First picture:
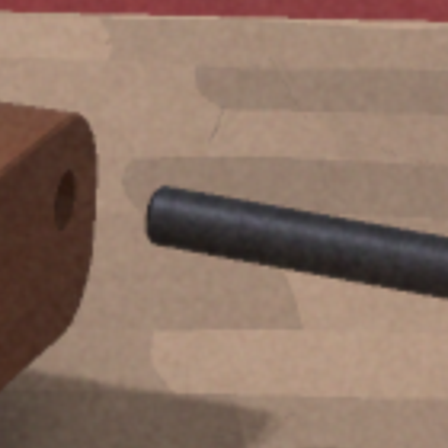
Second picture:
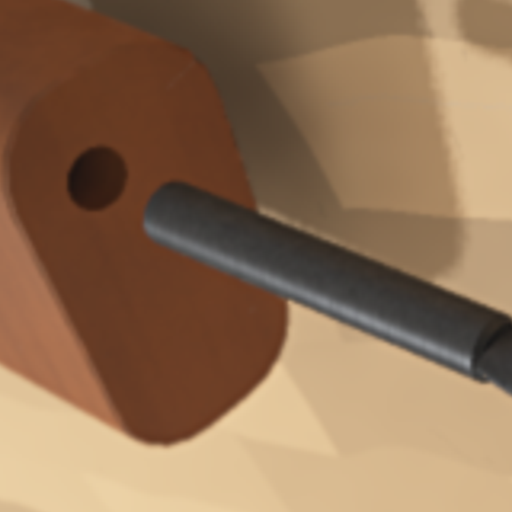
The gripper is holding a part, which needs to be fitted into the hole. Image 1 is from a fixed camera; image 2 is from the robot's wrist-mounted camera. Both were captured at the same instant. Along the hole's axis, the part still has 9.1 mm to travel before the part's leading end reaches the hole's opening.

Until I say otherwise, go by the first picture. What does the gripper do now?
It's lined up and straight, so guide it straight in.
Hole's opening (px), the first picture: (64, 200)
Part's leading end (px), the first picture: (152, 214)
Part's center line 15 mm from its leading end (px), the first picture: (301, 241)
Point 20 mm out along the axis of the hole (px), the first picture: (260, 230)
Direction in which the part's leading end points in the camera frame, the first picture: [-0.87, -0.16, 0.46]
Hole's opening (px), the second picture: (97, 178)
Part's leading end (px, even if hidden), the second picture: (167, 211)
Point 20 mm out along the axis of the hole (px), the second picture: (255, 252)
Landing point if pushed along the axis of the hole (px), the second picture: (98, 178)
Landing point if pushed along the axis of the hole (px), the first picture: (64, 200)
